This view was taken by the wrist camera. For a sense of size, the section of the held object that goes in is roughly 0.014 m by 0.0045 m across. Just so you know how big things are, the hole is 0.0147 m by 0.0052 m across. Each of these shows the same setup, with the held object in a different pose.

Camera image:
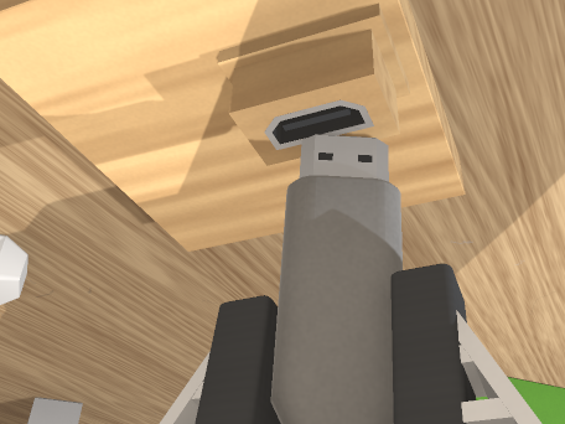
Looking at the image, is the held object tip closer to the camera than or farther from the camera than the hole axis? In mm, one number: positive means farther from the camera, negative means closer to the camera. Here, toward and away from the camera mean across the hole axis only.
+4

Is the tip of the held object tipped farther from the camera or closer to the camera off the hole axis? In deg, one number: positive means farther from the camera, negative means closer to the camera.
-6

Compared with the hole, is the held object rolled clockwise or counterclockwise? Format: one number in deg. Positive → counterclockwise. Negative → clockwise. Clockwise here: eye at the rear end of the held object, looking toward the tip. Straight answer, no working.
-24
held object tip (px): (344, 143)

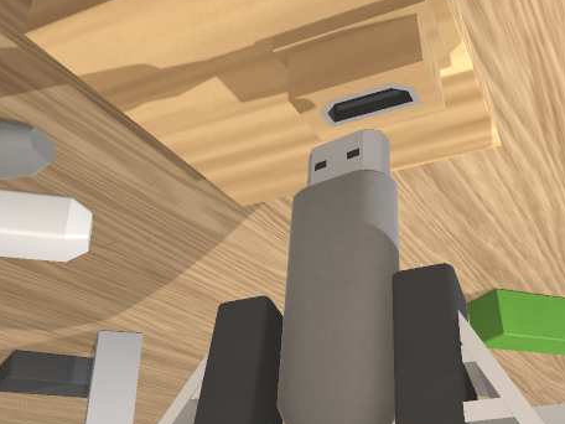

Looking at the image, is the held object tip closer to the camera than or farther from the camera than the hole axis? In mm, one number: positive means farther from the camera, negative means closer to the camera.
-1

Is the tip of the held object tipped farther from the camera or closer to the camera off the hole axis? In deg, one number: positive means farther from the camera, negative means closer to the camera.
+3

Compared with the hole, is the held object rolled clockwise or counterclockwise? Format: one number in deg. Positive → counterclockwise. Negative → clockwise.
+11
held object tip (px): (345, 144)

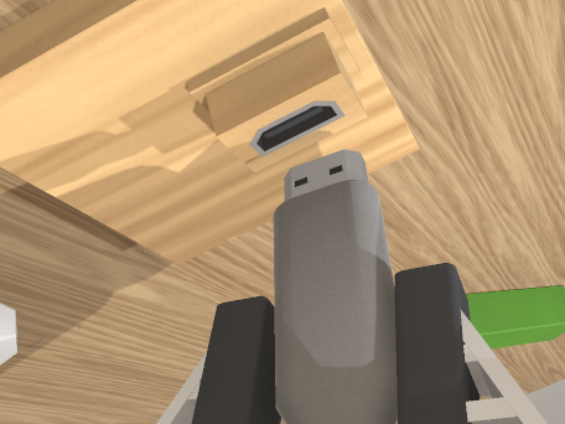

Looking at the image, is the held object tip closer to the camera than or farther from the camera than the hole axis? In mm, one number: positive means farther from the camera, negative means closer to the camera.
+2

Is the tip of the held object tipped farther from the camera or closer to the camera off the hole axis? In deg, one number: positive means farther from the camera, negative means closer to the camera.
+12

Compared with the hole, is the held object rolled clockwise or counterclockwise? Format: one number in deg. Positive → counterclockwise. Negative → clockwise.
-1
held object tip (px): (322, 166)
